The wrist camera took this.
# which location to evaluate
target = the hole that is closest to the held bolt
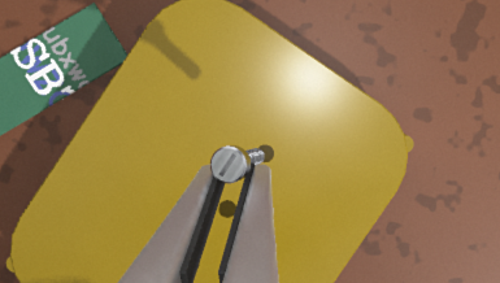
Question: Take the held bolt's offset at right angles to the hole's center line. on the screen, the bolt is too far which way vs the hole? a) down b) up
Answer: b

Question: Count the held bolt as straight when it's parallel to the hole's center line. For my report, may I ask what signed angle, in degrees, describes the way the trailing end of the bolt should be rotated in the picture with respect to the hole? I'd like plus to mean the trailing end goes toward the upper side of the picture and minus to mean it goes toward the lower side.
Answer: -2.4°

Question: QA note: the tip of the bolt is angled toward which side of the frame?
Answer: Right

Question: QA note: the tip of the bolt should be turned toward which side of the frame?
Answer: Left
